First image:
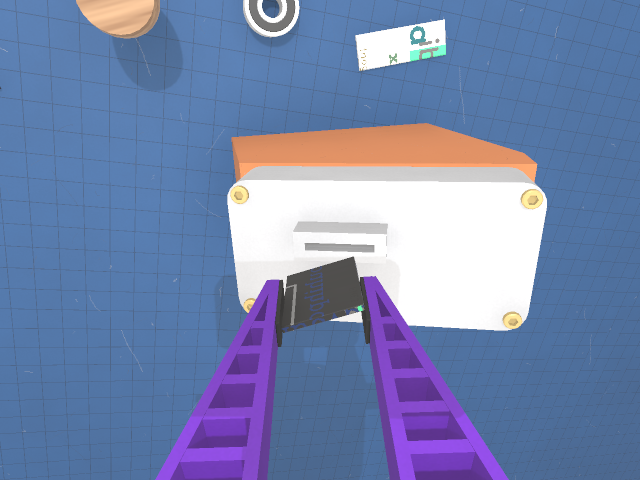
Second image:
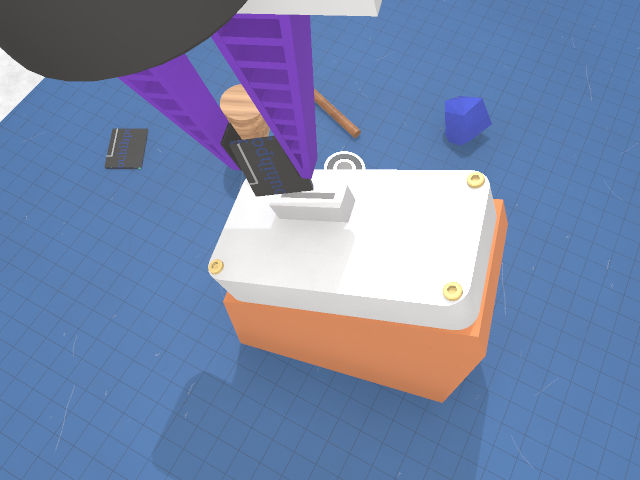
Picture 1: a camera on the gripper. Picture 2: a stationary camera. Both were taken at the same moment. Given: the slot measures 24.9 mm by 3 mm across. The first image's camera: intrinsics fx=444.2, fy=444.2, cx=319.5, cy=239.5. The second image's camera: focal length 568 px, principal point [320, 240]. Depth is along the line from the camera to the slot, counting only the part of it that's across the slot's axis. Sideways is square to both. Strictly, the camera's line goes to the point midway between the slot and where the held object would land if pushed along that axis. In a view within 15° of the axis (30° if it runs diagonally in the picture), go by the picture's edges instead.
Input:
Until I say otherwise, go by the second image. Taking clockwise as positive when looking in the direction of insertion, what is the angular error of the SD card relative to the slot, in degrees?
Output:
-16°
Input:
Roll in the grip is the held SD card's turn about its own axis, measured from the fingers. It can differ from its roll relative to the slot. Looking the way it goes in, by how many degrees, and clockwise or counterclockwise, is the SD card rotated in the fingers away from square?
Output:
It's rotated 16° counterclockwise away from square.
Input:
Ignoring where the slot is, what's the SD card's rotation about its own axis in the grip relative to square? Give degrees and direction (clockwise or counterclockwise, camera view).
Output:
16° counterclockwise
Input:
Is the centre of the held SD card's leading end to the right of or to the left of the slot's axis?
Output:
Left
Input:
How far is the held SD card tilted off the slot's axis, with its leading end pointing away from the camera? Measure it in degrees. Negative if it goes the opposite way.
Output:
6
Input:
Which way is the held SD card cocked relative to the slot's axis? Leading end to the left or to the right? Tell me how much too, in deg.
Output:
7° left
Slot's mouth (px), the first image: [339, 247]
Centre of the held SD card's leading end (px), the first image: [321, 268]
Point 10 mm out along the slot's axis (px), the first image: [335, 259]
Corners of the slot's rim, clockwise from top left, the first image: [304, 242], [374, 244], [374, 252], [305, 250]
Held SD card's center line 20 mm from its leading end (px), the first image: [322, 297]
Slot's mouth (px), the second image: [307, 195]
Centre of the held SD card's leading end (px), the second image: [284, 191]
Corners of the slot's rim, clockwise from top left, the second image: [282, 191], [335, 193], [333, 199], [280, 197]
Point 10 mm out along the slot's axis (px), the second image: [297, 180]
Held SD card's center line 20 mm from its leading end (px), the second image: [270, 160]
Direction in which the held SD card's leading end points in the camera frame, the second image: [0.21, 0.52, 0.83]
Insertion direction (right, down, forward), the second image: [0.36, 0.52, 0.77]
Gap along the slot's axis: 8.3 mm
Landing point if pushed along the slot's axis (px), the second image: [292, 203]
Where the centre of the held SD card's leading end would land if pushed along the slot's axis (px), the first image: [324, 258]
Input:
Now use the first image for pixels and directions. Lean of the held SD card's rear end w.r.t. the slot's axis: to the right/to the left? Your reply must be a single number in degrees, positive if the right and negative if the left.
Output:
9
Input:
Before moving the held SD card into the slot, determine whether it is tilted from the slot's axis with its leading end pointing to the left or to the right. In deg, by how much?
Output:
9° left
